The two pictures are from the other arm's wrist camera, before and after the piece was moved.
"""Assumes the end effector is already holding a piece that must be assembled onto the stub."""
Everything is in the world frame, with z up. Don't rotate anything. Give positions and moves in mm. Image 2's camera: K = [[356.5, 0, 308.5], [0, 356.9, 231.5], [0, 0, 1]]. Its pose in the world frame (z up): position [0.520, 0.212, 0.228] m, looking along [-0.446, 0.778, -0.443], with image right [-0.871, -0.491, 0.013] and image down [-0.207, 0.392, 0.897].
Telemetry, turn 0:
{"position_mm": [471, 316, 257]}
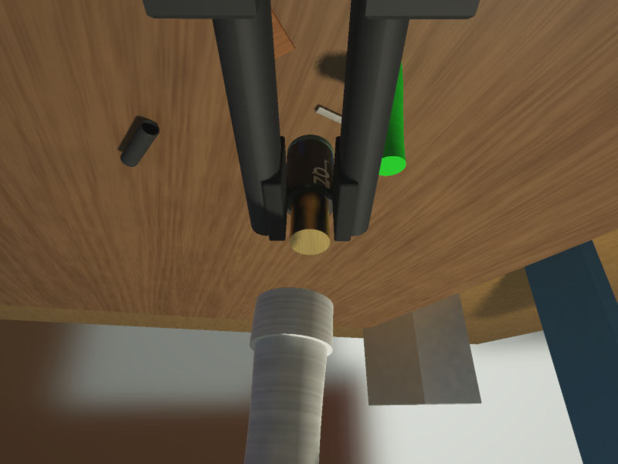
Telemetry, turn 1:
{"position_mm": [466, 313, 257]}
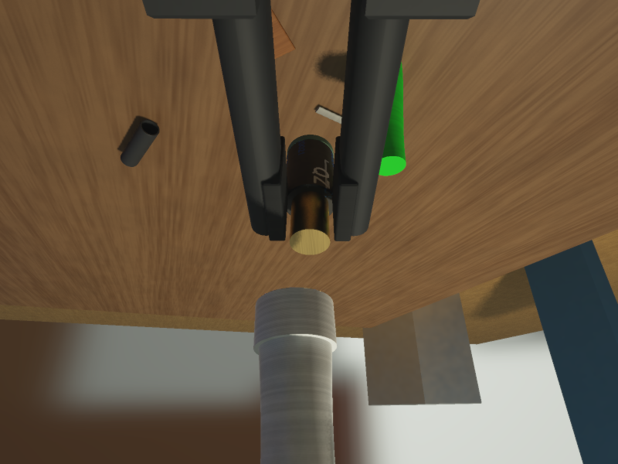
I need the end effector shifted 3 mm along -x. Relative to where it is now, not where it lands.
[-3, 0, 0]
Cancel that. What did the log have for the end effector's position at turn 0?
[471, 316, 257]
